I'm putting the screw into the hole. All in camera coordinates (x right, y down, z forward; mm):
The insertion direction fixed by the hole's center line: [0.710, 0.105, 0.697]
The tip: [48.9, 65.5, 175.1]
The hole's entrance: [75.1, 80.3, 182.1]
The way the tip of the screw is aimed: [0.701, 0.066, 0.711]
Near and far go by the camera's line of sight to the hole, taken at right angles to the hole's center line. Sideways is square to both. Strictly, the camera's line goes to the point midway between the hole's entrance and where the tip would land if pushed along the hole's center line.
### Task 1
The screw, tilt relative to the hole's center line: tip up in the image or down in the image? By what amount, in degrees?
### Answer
Up, 2 deg
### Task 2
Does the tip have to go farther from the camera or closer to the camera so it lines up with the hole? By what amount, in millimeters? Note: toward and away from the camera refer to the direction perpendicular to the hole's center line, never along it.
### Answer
Closer, 5 mm
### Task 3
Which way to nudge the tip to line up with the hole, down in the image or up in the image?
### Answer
Down
